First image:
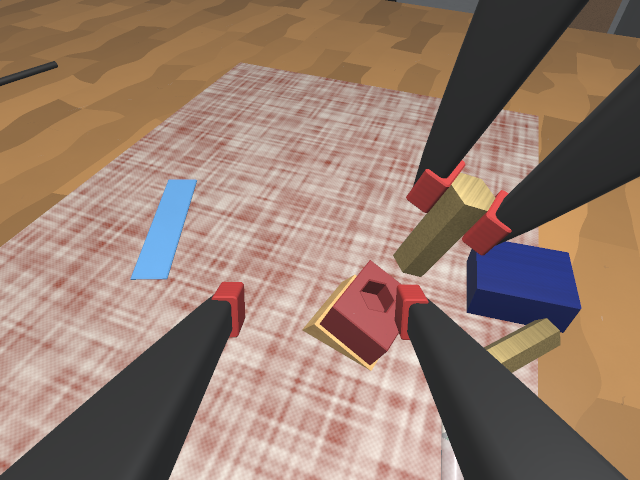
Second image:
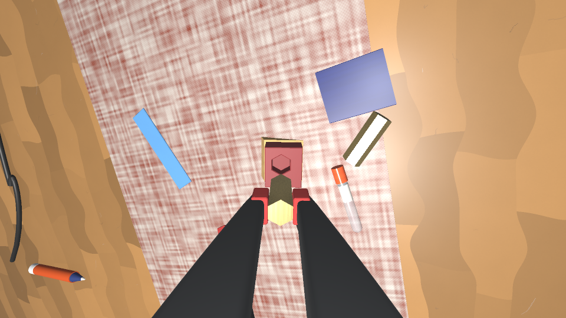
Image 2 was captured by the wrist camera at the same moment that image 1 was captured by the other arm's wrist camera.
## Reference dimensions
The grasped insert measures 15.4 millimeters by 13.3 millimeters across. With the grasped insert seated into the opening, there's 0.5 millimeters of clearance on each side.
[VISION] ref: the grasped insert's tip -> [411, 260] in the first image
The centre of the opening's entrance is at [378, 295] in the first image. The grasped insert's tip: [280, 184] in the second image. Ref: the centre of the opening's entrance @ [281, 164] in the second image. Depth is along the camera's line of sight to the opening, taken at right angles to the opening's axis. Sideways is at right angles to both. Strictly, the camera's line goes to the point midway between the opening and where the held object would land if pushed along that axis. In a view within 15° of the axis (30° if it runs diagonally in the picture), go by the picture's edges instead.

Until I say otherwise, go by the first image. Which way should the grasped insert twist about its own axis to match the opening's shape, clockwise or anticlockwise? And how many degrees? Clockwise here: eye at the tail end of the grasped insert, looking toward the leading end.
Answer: 0°
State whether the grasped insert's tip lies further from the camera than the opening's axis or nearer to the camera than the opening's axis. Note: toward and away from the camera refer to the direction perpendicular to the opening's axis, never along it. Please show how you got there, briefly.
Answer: The first image: leading end at [411, 260], opening at [378, 295]
The second image: leading end at [280, 184], opening at [281, 164]
Let g be the gap along the axis, d the offset away from the first image's camera, and s the offset to the right in the first image
s ≈ 0.3 mm
In the first image it looks 18.7 mm out along the axis: 0.59 g + 0.8 d = 18.7
In the second image it looks 13.2 mm out along the axis: 0.29 g - 0.95 d + 0.08 s = 13.2
Solving: g = 35.7 mm, d = -3.0 mm
Final answer: Nearer
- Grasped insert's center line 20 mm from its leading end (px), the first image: [437, 230]
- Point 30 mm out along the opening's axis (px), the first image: [407, 262]
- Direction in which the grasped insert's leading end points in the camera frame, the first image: [-0.30, 0.55, 0.78]
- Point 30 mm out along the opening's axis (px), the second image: [280, 177]
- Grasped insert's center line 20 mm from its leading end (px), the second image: [280, 196]
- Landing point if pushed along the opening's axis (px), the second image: [281, 168]
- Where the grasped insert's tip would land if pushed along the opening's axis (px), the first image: [375, 300]
